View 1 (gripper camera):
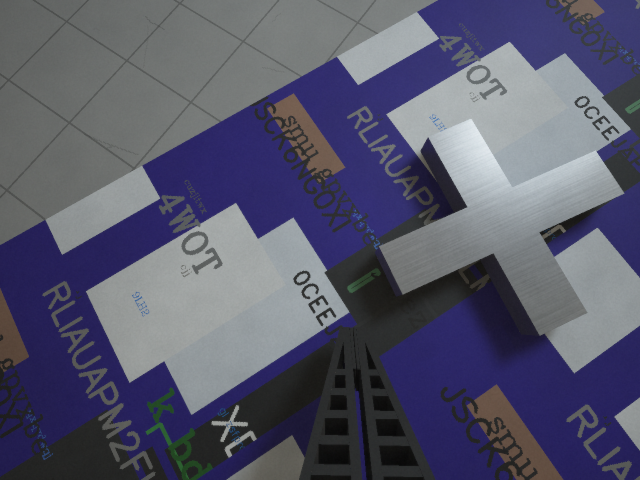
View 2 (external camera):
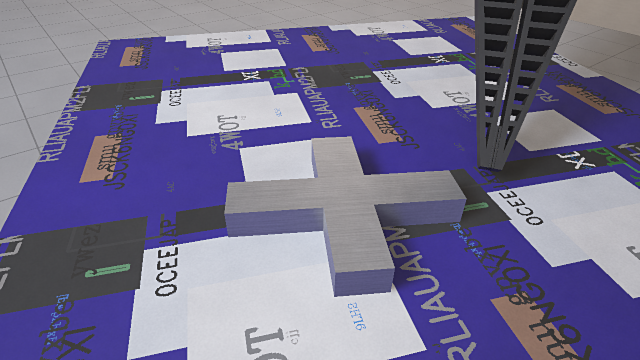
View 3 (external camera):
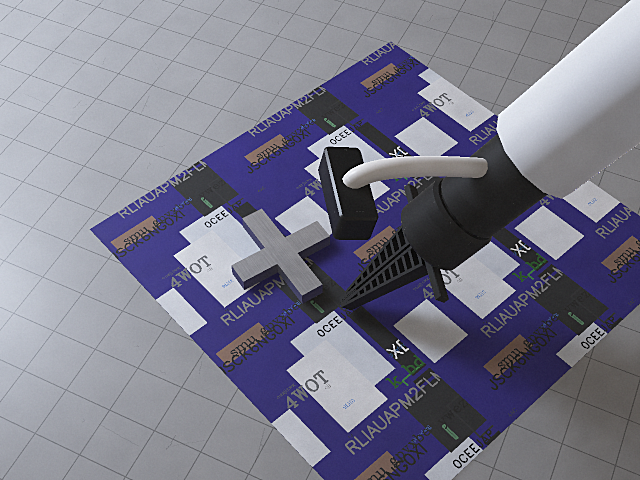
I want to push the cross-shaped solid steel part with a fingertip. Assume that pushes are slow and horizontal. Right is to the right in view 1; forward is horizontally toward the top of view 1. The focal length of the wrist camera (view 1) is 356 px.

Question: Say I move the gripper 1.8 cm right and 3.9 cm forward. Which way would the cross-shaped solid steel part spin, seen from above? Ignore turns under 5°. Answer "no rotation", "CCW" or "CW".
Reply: CW

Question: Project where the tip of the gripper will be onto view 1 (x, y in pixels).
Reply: [394, 238]

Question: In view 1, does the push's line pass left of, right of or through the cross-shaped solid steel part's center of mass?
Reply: Left of it

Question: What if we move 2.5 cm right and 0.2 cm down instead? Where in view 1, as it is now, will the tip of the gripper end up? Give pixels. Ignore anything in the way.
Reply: [418, 337]
